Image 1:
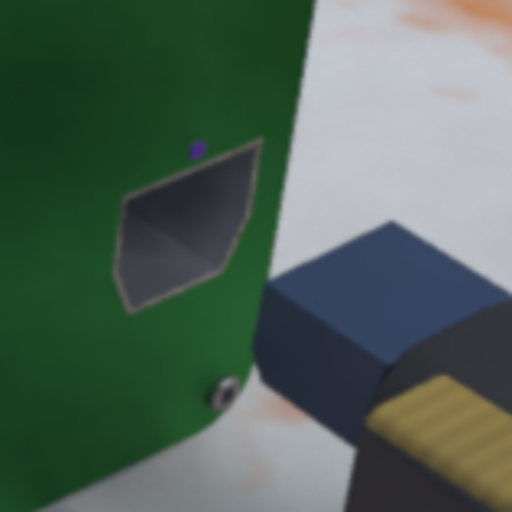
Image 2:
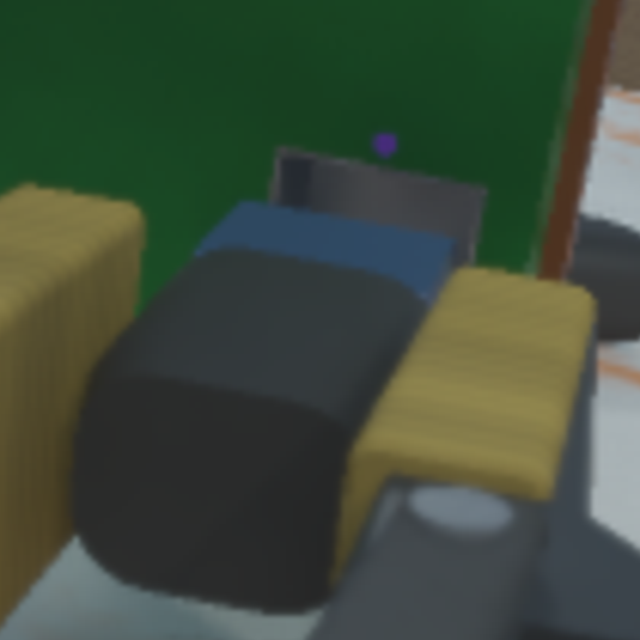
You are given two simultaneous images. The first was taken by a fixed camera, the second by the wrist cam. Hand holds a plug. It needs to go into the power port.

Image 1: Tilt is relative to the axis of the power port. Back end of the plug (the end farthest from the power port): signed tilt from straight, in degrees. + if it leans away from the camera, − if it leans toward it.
3°
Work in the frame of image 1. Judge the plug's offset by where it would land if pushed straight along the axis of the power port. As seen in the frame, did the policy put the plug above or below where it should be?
Above
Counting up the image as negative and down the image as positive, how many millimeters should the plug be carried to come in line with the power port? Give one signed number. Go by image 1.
+1 mm
